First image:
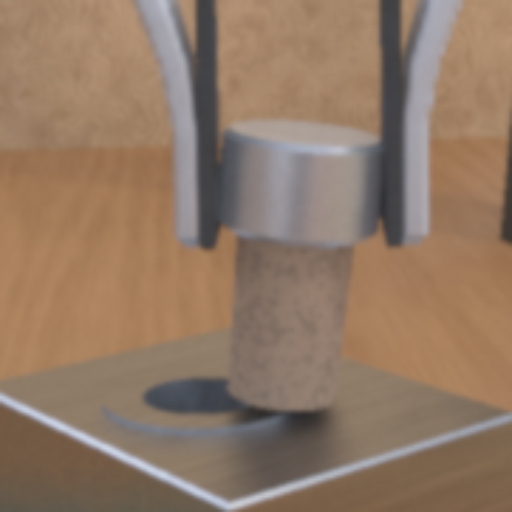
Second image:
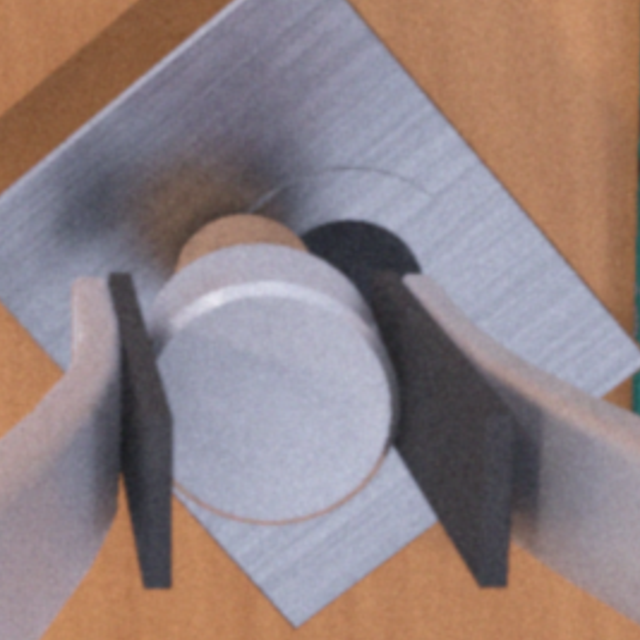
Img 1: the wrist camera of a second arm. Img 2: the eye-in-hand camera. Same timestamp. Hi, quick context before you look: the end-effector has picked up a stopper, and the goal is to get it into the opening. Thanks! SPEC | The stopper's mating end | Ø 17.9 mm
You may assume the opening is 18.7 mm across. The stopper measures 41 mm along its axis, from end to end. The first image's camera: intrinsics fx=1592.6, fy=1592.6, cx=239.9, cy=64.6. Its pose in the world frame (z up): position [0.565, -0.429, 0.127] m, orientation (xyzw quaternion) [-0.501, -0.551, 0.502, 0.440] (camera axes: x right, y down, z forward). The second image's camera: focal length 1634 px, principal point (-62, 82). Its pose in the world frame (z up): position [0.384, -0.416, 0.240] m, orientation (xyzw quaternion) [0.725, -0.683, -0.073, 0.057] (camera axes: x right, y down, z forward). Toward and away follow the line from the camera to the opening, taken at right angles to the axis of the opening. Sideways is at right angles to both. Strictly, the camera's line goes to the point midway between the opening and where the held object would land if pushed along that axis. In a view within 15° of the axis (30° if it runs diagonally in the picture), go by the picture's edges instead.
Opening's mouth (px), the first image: (201, 395)
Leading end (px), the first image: (281, 392)
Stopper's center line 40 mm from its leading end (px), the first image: (304, 139)
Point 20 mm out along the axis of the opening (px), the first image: (199, 270)
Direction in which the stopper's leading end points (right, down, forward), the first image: [-0.08, 0.99, 0.11]
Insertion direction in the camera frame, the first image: [0.02, 0.99, 0.11]
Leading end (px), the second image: (244, 281)
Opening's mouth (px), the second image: (347, 293)
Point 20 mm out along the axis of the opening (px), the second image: (386, 349)
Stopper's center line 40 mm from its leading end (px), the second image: (266, 405)
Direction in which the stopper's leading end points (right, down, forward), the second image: [0.13, -0.18, 0.97]
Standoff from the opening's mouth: 1 mm
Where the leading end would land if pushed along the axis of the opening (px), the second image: (243, 278)
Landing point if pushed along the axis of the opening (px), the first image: (281, 398)
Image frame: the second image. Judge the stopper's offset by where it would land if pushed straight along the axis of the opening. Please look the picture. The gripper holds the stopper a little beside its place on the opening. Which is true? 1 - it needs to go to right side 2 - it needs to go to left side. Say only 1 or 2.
1
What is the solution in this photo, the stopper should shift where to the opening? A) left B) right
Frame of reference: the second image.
B
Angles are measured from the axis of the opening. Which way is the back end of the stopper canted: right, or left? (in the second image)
It's canted left.
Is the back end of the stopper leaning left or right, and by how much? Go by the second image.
Left, 5°
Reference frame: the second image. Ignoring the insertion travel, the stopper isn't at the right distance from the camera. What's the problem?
It's too close to the camera.
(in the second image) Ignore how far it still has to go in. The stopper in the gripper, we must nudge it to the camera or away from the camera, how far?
Away from the camera, 8 mm.
